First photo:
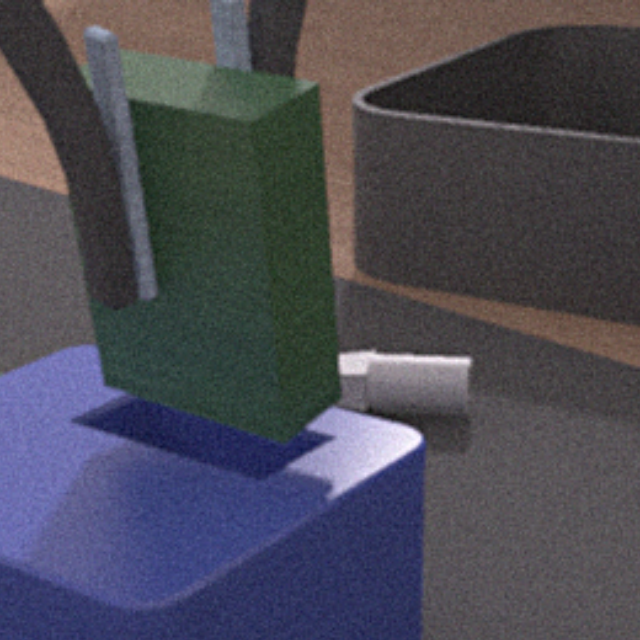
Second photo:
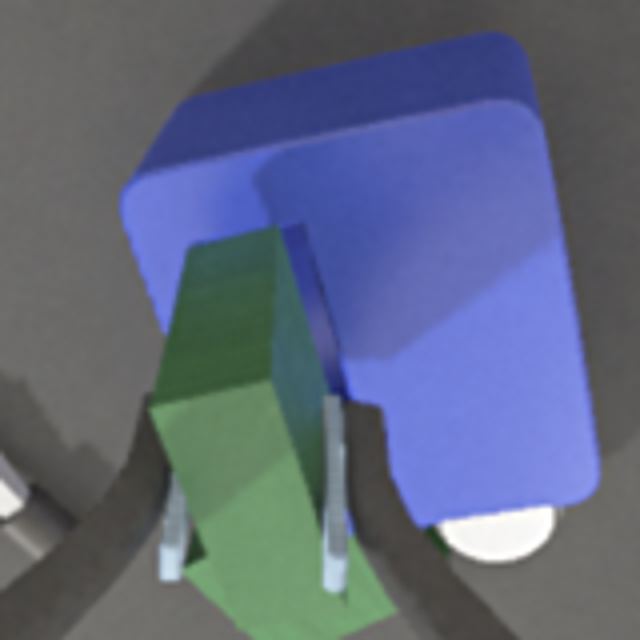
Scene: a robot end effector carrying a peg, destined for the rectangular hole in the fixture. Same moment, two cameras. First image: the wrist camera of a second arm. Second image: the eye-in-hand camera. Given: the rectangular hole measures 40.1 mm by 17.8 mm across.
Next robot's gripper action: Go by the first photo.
Tilt the peg's rear end 4 degrees right and 7 degrees away from the camera, pivoting on its leading end. Move the peg 4 mm left and 3 mm away from the camera. Then slide it straight in.
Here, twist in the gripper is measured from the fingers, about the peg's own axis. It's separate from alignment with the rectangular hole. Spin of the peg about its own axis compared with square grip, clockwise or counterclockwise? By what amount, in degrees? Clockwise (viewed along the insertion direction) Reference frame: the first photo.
19 degrees counterclockwise
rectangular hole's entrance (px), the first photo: (199, 429)
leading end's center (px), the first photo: (220, 392)
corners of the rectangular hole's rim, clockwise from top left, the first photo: (75, 420), (146, 387), (329, 437), (260, 476)
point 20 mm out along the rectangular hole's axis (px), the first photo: (191, 310)
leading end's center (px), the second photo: (264, 336)
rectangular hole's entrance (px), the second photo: (279, 338)
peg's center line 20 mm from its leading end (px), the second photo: (260, 399)
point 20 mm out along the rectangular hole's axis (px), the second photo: (262, 404)
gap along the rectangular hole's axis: 7 mm
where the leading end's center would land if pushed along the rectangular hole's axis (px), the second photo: (271, 313)
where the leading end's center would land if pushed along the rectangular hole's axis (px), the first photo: (223, 435)
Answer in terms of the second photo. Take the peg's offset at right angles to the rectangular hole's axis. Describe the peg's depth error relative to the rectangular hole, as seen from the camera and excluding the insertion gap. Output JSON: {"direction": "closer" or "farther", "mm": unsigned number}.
{"direction": "closer", "mm": 4}
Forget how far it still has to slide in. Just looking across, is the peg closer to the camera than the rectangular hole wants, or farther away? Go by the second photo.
closer
